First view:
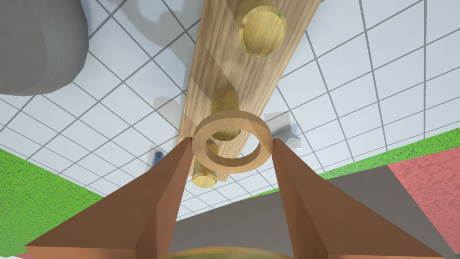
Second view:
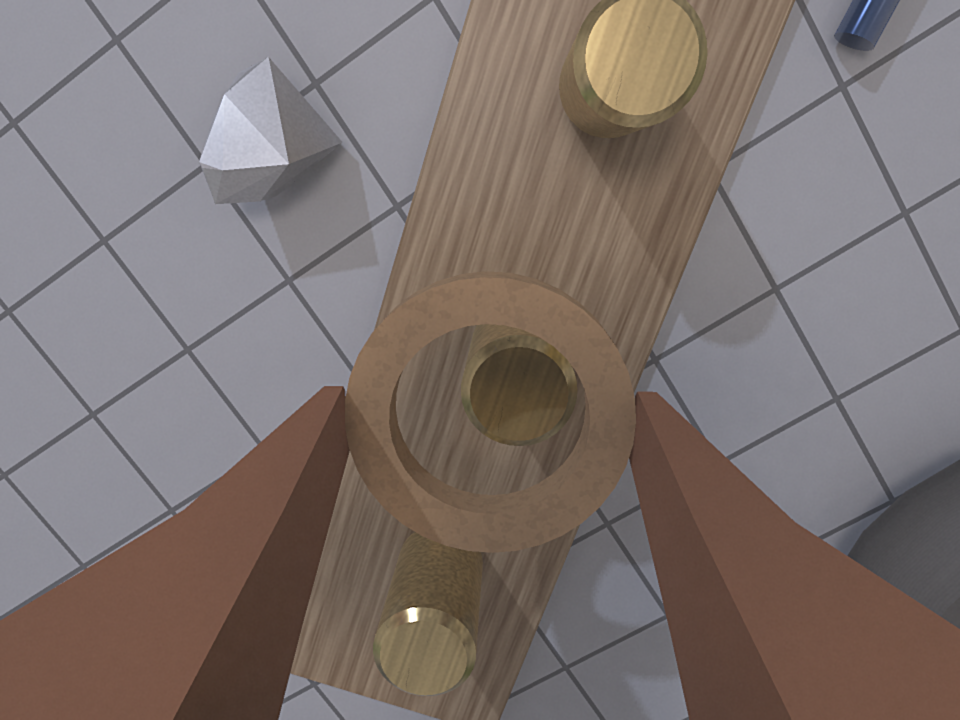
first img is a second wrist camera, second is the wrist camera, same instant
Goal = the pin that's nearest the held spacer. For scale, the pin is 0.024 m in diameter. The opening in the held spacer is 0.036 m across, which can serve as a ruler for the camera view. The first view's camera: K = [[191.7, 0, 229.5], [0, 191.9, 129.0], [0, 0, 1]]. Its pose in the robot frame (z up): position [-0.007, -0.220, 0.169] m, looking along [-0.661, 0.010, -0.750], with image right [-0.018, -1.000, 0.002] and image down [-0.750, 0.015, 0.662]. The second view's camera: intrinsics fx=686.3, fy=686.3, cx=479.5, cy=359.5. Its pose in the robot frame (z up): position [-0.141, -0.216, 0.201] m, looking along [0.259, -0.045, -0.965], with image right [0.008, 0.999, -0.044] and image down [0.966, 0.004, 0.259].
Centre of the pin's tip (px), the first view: [224, 131]
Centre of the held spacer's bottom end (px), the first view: [232, 141]
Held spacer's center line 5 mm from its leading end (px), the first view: [232, 146]
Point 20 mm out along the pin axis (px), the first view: [223, 152]
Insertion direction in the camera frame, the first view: [0.00, -0.66, 0.75]
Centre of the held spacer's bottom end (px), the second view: [490, 408]
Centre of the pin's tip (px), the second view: [518, 394]
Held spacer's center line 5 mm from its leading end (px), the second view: [489, 417]
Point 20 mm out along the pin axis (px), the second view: [520, 429]
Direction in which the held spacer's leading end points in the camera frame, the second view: [0.04, -0.26, 0.96]
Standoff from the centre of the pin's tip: 9.7 mm
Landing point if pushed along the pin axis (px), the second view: [491, 392]
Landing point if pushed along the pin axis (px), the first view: [232, 131]
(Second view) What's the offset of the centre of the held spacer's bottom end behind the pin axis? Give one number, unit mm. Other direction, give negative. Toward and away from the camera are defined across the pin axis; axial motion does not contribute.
-0.2
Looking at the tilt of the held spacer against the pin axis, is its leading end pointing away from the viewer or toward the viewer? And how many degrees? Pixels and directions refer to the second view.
0°
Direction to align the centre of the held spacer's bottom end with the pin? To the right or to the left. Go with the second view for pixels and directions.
Right
